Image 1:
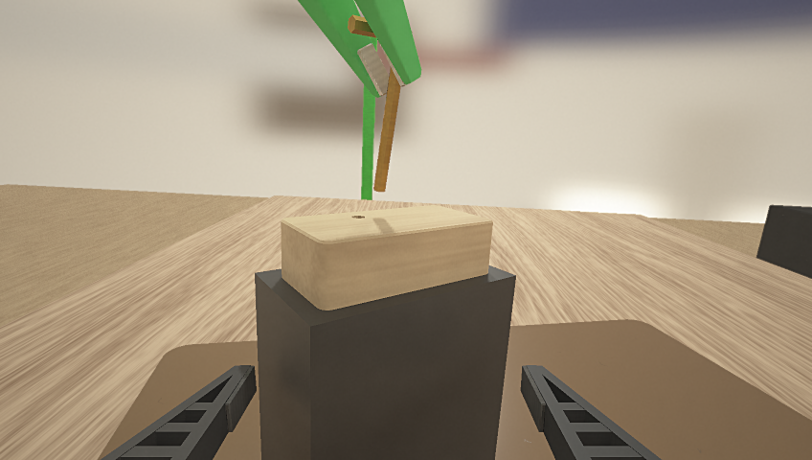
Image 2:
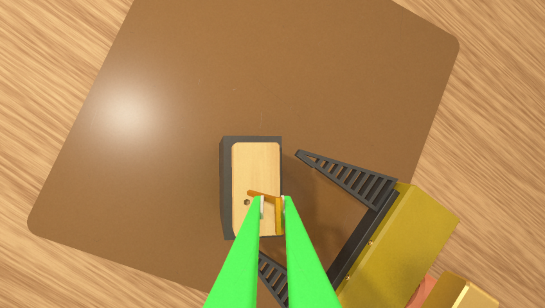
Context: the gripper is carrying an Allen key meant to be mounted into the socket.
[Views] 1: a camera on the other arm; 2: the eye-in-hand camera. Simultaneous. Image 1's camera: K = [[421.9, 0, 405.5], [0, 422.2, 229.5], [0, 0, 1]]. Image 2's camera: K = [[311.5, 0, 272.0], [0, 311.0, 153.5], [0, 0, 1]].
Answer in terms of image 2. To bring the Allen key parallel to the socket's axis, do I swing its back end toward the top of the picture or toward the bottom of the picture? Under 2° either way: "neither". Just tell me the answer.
neither

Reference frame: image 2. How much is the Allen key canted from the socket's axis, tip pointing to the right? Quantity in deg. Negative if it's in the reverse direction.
-11

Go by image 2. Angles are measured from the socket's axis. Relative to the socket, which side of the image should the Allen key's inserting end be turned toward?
Right

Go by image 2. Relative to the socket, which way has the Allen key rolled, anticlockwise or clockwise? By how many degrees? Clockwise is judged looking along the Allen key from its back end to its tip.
Hard to tell from this view: probably between 10° clockwise and 23° anticlockwise. A closer look or another angle would help.

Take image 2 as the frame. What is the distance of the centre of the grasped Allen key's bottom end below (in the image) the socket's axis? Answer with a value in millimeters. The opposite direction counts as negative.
-7.3
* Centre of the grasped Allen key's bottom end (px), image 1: (379, 190)
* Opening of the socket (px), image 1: (358, 216)
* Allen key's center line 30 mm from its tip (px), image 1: (392, 96)
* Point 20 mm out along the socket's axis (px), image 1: (359, 154)
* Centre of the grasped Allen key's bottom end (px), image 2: (249, 192)
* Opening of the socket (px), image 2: (246, 202)
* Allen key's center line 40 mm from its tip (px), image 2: (272, 199)
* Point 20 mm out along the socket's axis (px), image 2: (250, 206)
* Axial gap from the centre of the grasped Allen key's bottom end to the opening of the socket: 8.5 mm
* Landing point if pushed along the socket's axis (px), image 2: (247, 191)
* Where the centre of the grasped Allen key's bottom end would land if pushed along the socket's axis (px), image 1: (378, 215)

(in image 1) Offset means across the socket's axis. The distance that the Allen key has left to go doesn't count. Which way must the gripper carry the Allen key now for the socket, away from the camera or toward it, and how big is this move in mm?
Toward the camera, 3.1 mm.
